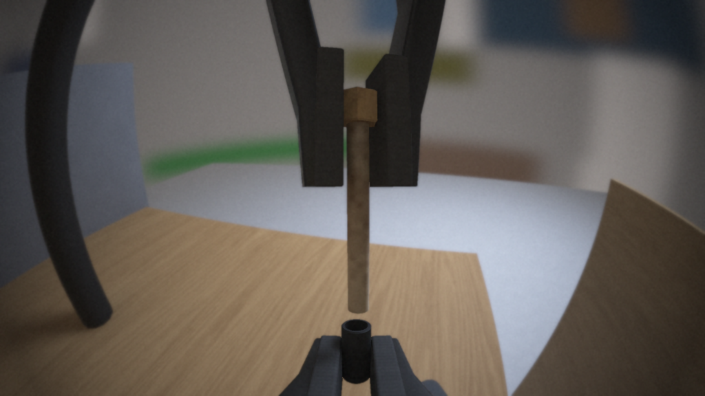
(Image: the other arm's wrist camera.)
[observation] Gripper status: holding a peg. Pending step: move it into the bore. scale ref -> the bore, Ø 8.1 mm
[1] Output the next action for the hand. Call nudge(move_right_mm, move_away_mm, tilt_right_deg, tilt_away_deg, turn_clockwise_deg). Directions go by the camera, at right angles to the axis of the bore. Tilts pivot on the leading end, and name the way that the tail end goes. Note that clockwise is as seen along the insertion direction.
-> nudge(-0.7, 3.1, 0, 1, 0)
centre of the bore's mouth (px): (356, 325)
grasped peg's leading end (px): (358, 309)
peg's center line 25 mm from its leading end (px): (358, 234)
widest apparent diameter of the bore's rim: 23 px
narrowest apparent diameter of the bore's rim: 11 px
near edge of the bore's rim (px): (356, 330)
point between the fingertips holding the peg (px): (356, 186)
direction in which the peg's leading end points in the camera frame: [0.01, 1.00, 0.04]
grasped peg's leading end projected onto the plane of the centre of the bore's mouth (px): (358, 329)
